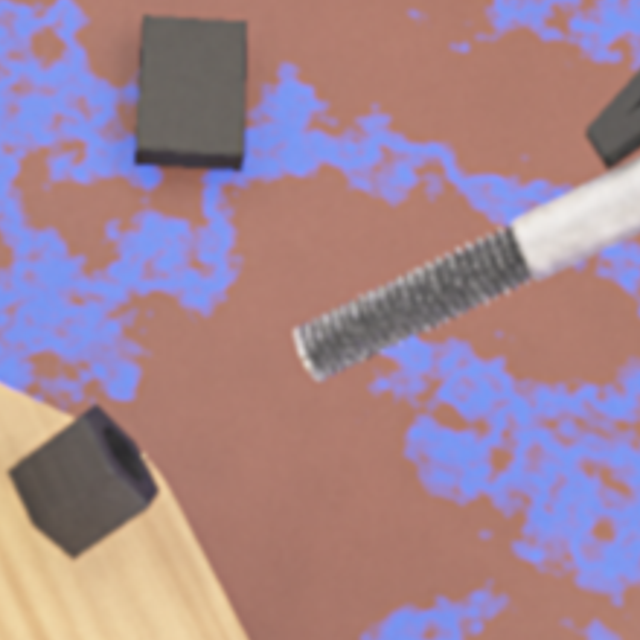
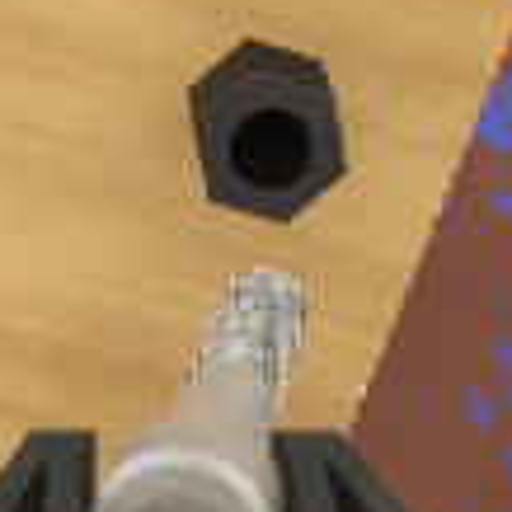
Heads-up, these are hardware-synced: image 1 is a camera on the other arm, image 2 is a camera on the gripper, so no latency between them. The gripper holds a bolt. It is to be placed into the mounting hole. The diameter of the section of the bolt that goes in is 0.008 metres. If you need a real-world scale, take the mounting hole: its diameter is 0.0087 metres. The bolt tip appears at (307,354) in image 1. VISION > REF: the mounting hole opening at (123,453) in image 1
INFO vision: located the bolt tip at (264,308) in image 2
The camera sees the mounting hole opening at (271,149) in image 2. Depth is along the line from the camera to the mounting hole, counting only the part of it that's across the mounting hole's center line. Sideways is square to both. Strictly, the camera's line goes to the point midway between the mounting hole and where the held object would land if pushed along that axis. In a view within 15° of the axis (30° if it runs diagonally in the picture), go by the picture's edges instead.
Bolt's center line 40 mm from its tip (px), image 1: (620,205)
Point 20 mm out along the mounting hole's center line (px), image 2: (287,214)
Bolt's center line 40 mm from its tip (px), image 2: (210,454)
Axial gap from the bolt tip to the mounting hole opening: 26.1 mm
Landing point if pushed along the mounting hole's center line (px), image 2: (245,214)
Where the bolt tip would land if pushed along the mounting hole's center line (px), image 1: (149,466)

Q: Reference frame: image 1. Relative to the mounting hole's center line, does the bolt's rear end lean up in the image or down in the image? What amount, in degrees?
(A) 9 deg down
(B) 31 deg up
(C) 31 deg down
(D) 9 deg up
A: A

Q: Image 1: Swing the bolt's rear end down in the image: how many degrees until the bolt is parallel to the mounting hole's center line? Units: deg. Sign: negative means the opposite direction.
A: -9

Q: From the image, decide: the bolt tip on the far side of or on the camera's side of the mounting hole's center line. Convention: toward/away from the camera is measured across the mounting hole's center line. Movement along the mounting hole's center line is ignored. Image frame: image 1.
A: Far side

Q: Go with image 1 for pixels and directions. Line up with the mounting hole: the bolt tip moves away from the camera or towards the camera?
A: Towards

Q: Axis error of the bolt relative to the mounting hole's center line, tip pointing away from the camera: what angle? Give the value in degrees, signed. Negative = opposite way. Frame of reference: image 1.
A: 8

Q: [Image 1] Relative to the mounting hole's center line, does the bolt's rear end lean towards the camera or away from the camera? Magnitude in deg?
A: Towards, 8 deg

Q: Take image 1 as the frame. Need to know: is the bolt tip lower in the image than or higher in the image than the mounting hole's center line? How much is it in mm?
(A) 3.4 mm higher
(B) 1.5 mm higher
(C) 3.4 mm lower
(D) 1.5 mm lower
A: C
